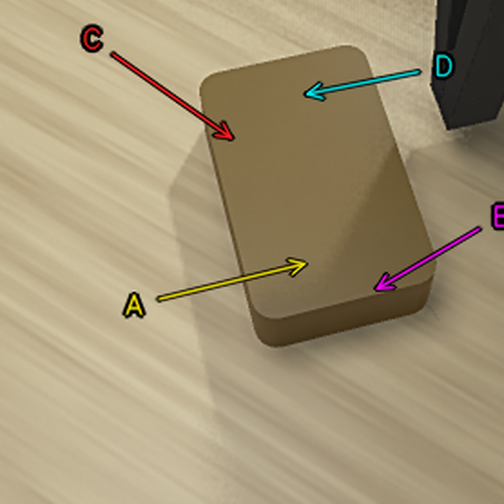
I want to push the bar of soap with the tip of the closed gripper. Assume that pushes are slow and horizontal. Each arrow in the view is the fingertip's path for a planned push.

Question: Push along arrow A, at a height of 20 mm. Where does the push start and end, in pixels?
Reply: From (158, 299) to (304, 263)

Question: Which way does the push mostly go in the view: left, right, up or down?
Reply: right

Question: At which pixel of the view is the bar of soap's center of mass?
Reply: (312, 190)

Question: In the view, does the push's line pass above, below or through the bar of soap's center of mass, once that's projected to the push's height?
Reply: Below it

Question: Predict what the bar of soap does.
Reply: It slides, and turns counterclockwise by about 20° (seen from above).
